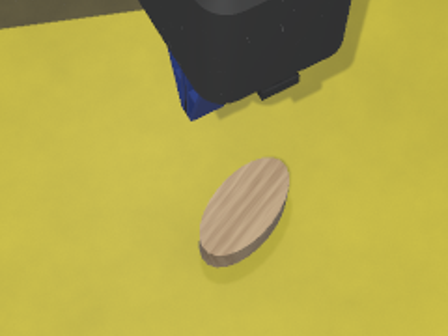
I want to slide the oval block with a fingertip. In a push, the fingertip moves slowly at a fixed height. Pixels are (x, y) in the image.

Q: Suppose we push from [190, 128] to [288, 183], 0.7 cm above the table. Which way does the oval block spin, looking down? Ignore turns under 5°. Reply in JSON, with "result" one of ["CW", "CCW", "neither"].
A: {"result": "CW"}
